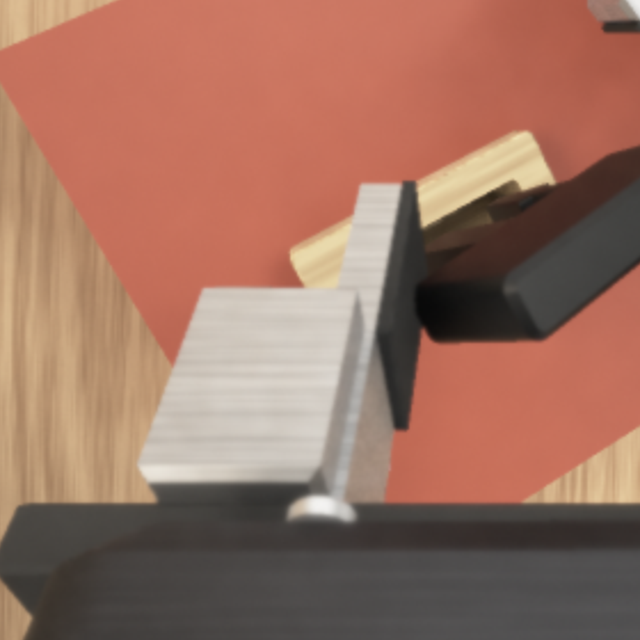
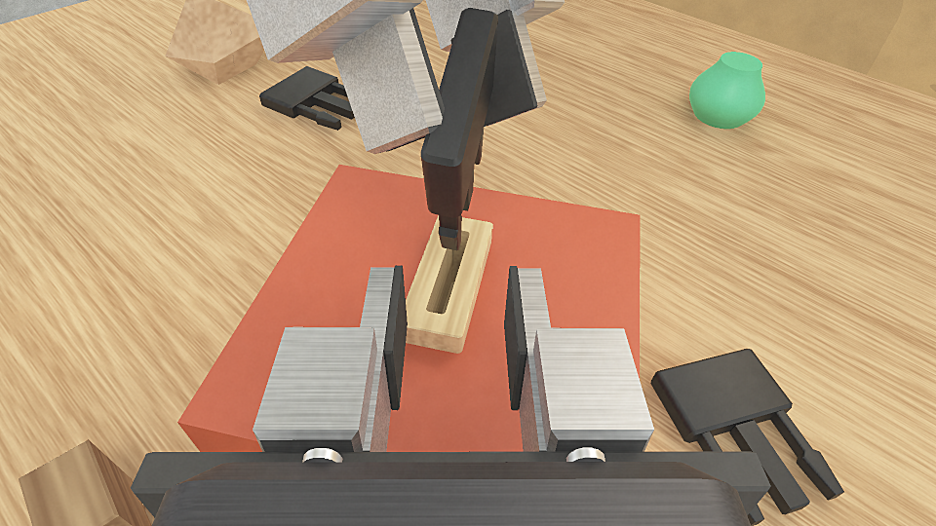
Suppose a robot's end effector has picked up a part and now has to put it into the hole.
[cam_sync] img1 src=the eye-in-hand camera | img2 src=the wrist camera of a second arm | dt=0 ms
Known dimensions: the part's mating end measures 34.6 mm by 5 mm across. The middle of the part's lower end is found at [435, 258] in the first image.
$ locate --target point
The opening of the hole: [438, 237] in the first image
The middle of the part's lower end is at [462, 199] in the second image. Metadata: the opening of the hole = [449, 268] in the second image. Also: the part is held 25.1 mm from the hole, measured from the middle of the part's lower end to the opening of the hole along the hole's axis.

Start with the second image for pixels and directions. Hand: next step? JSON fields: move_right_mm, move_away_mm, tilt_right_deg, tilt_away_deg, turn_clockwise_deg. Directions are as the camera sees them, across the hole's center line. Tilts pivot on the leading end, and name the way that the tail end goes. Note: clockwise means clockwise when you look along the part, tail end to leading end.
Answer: {"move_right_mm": -3.2, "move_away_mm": -3.9, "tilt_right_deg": 1, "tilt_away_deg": 21, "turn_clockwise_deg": 1}
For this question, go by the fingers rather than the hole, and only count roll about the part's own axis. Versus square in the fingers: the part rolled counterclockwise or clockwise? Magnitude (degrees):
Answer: 34° counterclockwise
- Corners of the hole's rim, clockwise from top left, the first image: [341, 271], [515, 177], [529, 205], [357, 299]
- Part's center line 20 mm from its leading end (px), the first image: [502, 246]
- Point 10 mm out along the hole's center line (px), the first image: [448, 244]
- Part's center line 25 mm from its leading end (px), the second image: [461, 150]
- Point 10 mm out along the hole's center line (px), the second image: [449, 246]
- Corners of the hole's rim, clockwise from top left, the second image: [453, 228], [470, 232], [444, 314], [425, 310]
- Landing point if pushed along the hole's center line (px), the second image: [459, 260]
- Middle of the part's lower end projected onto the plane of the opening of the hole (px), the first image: [410, 237]
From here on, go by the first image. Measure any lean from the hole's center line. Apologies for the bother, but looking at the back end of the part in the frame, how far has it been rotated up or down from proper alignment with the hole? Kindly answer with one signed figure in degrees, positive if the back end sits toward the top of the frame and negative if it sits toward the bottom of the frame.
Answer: +12°
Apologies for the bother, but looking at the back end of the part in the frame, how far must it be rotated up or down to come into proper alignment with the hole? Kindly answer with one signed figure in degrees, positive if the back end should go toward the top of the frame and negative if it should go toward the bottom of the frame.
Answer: -12°
